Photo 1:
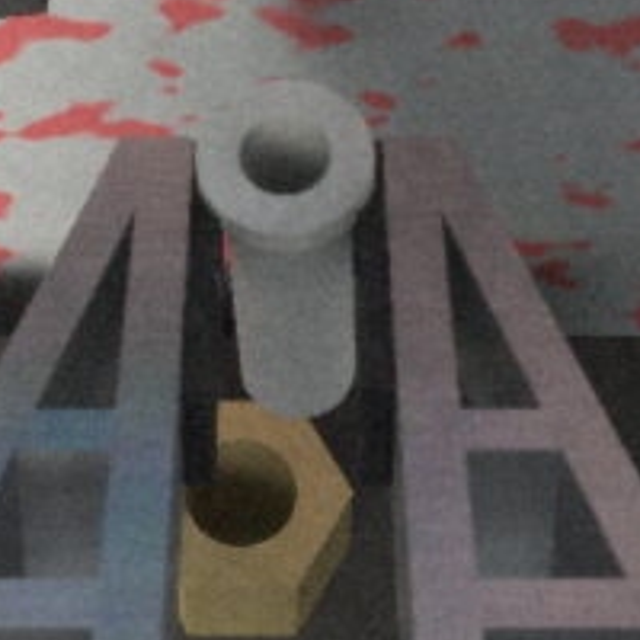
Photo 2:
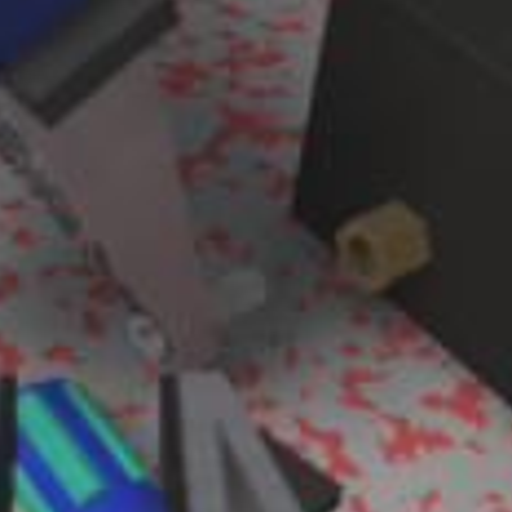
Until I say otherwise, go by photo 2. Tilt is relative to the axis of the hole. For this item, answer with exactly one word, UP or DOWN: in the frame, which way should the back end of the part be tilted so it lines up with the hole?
UP

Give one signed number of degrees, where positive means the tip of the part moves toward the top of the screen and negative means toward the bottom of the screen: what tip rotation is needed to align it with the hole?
-3

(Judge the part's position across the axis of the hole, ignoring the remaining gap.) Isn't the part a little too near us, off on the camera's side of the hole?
No

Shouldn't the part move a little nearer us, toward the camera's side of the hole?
Yes

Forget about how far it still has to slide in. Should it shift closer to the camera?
Yes

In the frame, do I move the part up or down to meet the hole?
down

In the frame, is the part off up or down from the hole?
up

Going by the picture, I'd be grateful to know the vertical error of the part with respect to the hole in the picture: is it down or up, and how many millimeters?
Up, 3.2 mm
